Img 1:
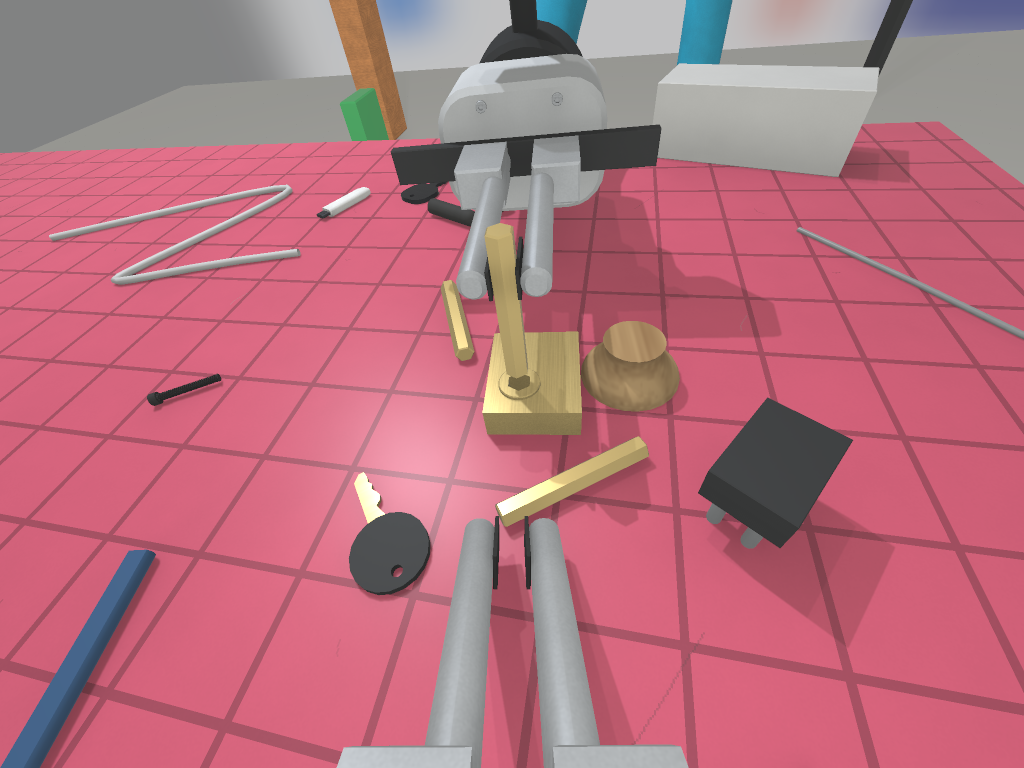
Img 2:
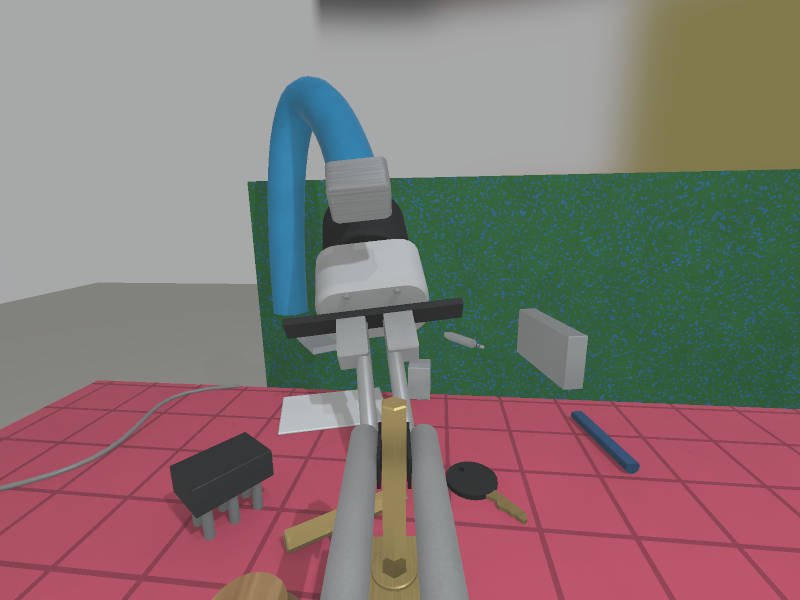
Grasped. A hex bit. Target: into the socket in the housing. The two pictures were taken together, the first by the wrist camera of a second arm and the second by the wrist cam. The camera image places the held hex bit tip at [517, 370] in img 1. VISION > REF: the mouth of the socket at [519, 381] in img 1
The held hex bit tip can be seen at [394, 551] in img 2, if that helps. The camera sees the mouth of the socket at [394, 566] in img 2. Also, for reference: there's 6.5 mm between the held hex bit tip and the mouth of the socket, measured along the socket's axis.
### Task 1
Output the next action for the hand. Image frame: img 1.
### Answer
It's lined up and straight, so push it straight in.
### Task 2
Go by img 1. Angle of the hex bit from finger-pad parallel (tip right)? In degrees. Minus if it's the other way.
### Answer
0.0
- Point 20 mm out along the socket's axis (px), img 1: [514, 345]
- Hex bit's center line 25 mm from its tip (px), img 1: [511, 321]
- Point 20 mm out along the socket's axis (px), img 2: [393, 520]
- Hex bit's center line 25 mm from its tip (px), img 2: [394, 492]
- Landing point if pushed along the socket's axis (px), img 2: [394, 565]
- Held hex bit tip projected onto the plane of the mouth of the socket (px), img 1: [518, 381]
